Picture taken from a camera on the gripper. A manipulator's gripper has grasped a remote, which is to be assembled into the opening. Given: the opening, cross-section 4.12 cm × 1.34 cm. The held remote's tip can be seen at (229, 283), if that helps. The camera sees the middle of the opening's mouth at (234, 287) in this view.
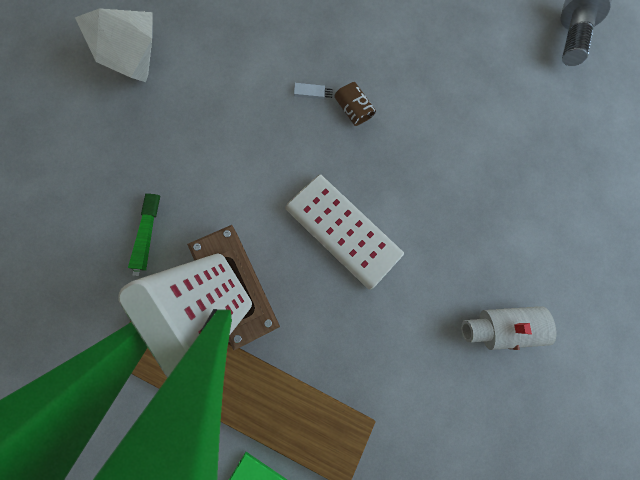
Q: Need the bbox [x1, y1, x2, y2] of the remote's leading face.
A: [209, 255, 249, 310]
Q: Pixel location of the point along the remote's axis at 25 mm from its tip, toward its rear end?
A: (217, 292)
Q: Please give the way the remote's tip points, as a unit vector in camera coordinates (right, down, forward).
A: [0.00, -0.06, 1.00]
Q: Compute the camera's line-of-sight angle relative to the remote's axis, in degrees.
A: 18
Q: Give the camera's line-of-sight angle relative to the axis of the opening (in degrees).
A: 10
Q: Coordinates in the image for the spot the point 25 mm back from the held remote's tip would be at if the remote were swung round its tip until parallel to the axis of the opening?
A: (222, 278)
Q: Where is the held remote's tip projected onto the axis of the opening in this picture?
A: (232, 286)
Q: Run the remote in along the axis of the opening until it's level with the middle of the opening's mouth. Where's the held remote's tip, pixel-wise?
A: (231, 284)
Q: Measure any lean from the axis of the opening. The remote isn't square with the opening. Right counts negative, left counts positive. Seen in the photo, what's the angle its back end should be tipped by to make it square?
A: -6°
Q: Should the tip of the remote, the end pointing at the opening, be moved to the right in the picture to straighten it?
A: No
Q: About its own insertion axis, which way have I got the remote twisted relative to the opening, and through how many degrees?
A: Counterclockwise, through 5 degrees.
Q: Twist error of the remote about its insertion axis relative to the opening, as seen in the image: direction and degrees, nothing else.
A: counterclockwise 5°
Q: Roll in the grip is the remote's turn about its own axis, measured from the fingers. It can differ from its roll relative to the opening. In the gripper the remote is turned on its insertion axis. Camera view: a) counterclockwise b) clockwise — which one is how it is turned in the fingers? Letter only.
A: a
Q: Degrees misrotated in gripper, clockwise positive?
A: -31°
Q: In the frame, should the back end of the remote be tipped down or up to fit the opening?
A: up
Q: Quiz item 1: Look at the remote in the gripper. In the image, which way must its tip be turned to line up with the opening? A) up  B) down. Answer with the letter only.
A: B
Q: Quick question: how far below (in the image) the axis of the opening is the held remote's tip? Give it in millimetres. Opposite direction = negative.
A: -1.8
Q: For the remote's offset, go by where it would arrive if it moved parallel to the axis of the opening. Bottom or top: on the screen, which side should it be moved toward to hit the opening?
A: bottom
